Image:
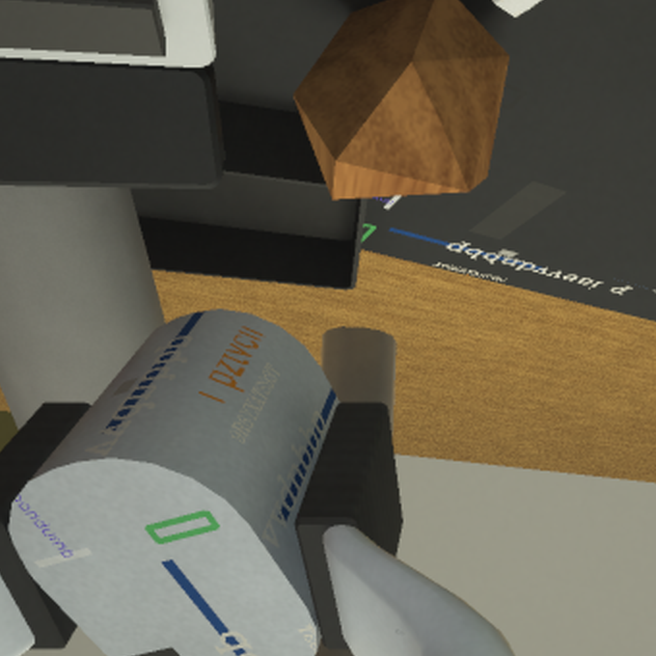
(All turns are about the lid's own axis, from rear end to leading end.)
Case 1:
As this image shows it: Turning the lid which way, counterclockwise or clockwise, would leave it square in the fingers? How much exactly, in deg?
clockwise, 18°
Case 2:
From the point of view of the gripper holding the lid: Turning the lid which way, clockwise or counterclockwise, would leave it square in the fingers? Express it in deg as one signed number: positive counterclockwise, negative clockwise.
-18
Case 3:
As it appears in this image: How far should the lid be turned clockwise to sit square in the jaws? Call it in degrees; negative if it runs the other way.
18
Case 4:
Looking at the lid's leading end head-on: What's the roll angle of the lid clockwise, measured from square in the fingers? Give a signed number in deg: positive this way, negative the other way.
18
